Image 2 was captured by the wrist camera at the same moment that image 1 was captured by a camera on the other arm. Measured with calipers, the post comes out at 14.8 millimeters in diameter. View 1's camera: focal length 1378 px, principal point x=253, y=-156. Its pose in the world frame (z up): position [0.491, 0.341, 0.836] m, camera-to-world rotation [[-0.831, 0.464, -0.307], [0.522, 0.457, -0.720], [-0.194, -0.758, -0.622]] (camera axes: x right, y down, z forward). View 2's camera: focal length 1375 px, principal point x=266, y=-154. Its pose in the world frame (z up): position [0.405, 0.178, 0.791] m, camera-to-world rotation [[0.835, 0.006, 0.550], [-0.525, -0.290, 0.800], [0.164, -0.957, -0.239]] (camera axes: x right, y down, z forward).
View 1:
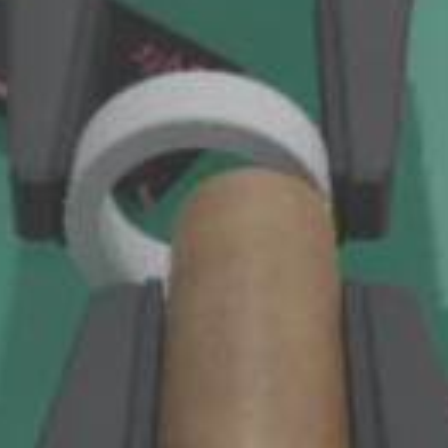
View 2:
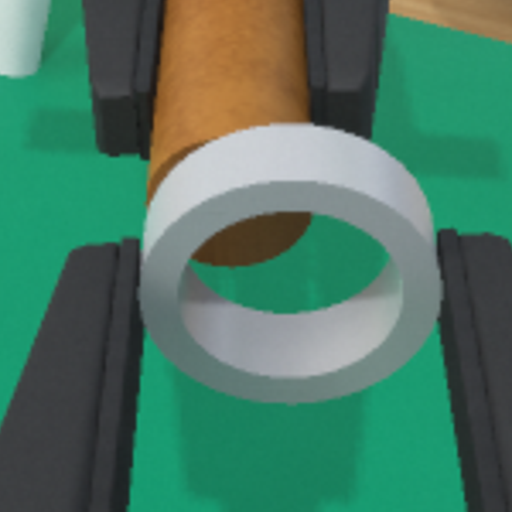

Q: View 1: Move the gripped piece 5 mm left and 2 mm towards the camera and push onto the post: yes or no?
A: No. That move goes the wrong way. Shift the gripped piece 5 mm right and 2 mm towards the camera. Then push it straight on.
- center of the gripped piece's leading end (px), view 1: x=198, y=227
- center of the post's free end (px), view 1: x=253, y=234
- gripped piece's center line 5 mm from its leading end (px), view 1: x=200, y=192
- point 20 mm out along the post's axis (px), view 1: x=253, y=100
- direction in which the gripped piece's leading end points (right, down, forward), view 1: [0.00, 0.44, -0.90]
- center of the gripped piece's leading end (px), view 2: x=288, y=235
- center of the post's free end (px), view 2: x=230, y=204
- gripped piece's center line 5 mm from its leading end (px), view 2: x=289, y=278
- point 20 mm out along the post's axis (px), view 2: x=225, y=389
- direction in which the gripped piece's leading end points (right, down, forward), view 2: [-0.01, -0.46, 0.89]
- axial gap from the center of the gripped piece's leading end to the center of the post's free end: 3 mm
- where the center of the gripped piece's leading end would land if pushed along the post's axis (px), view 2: x=288, y=215
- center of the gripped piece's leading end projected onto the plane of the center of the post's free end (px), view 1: x=197, y=246
